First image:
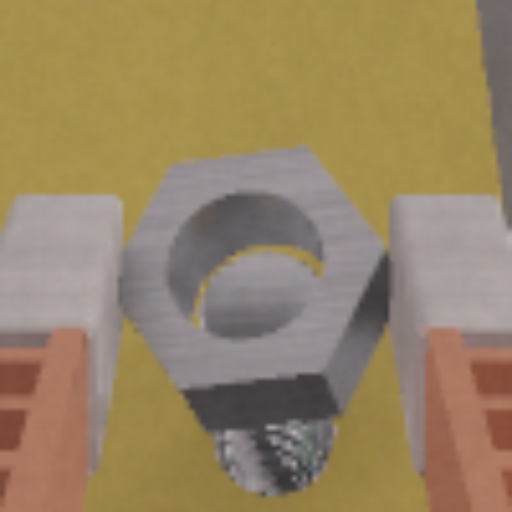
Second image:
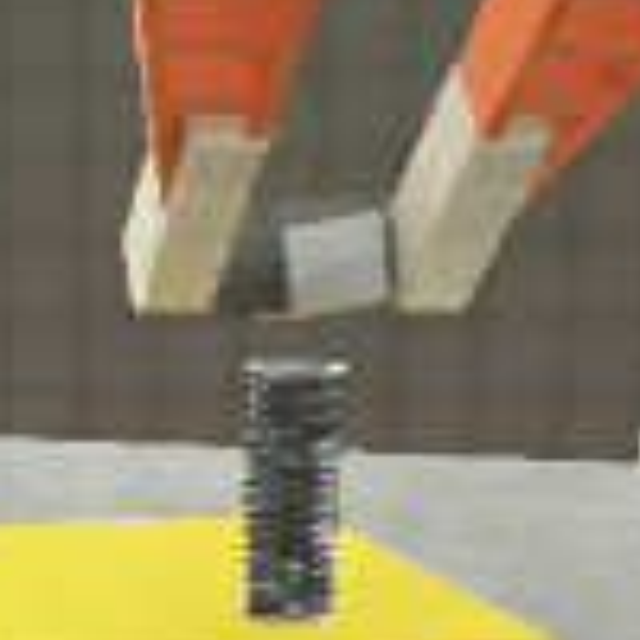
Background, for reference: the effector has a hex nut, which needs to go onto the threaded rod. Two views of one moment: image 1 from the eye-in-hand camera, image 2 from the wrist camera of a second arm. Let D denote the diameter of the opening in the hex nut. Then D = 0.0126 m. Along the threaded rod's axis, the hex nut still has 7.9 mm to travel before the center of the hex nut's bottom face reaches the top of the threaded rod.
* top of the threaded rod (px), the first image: (265, 310)
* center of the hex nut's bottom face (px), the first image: (267, 314)
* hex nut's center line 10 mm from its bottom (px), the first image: (245, 265)
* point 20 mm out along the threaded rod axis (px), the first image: (258, 202)
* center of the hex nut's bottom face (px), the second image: (309, 299)
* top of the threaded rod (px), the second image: (294, 363)
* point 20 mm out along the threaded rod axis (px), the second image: (299, 192)
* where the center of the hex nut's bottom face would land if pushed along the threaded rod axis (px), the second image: (307, 367)
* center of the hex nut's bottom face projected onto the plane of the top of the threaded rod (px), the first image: (269, 353)

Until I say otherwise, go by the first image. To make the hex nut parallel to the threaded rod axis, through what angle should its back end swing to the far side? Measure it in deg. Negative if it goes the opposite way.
1

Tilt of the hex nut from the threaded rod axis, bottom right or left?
right

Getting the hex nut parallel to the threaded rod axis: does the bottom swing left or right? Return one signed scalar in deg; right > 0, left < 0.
-9

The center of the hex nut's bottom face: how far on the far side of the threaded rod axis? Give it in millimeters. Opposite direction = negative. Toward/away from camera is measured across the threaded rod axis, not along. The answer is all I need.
-4.0

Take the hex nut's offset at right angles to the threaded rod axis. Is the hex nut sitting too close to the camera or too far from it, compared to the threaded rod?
Too close

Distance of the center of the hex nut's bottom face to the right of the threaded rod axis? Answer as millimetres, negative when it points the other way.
0.1

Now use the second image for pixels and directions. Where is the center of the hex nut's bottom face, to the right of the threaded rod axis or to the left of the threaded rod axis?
right

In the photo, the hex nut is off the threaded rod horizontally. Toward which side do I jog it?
The left side
